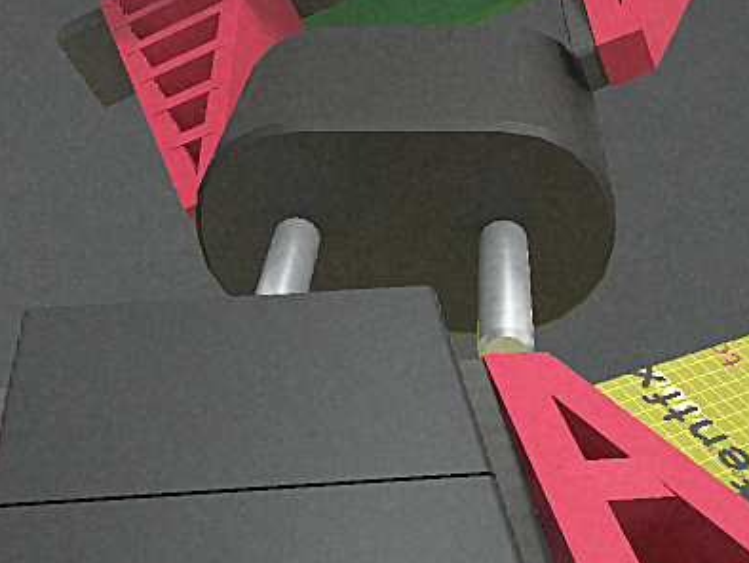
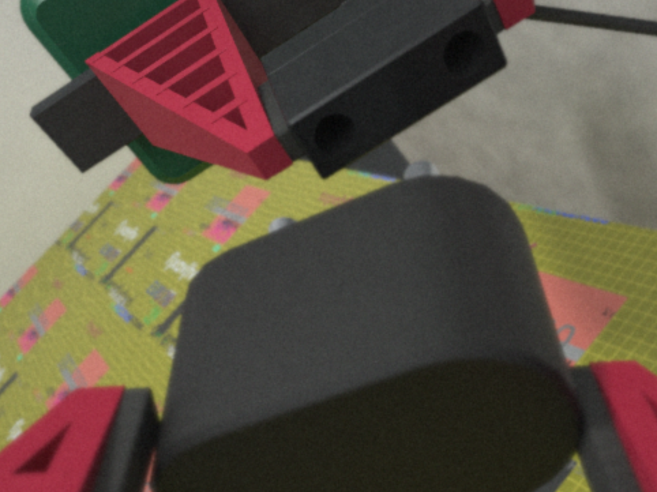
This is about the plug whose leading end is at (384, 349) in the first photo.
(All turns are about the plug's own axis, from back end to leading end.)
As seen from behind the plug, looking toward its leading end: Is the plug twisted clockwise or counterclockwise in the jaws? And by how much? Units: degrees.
23 deg counterclockwise

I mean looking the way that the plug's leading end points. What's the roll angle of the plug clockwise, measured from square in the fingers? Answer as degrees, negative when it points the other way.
-23

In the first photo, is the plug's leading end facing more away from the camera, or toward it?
toward

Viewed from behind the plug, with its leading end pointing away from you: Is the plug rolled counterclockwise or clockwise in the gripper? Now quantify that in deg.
23 deg counterclockwise

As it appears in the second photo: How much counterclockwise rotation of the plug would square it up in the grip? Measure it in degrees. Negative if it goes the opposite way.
-23
